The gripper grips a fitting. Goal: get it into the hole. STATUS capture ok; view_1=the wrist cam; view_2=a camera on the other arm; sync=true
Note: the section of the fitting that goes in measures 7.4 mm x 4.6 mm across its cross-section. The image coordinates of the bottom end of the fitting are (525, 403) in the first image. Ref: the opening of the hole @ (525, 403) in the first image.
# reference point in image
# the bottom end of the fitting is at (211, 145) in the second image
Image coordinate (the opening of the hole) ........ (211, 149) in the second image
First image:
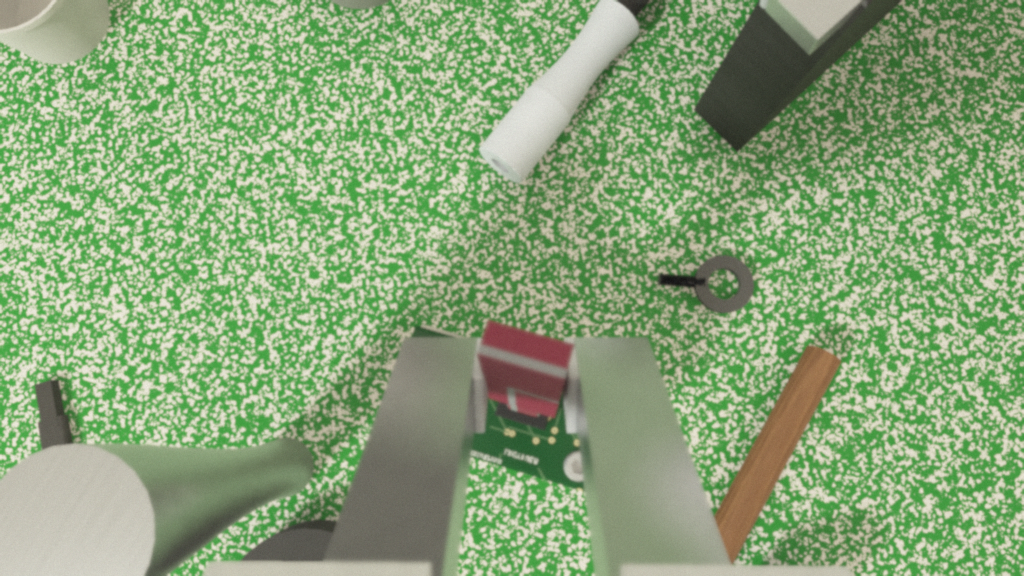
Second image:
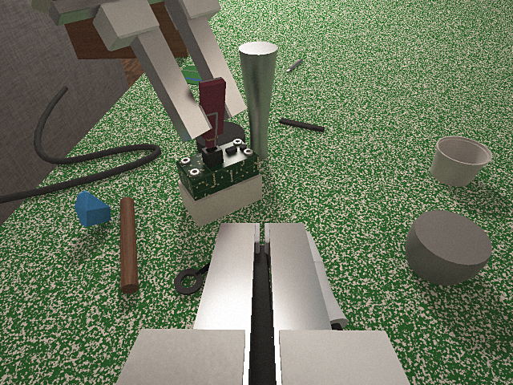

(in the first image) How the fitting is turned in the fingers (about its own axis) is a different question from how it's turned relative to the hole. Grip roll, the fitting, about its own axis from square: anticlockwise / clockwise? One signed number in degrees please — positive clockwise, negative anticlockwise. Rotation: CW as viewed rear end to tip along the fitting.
16.5
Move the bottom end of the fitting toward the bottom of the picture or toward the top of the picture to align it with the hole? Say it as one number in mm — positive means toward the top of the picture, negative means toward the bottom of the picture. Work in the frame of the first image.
0
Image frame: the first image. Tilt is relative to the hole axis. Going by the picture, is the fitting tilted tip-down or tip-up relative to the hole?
tip-down
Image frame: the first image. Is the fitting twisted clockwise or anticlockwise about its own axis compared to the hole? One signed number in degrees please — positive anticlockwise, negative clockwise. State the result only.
0.0
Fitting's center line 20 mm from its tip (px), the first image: (525, 384)
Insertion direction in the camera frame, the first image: [0.02, 0.15, 0.99]
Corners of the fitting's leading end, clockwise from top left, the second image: (204, 144), (214, 141), (217, 146), (207, 149)
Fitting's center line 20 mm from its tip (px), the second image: (211, 120)
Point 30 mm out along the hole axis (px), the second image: (205, 107)
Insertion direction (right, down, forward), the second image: [0.01, 0.72, 0.69]
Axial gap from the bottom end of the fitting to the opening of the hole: 3 mm
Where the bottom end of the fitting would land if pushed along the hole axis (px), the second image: (211, 149)
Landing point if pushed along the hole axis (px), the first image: (525, 403)
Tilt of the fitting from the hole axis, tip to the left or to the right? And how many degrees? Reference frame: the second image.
6.9° left
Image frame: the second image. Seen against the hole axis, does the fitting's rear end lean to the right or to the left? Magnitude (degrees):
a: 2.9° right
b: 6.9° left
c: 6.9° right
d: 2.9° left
c
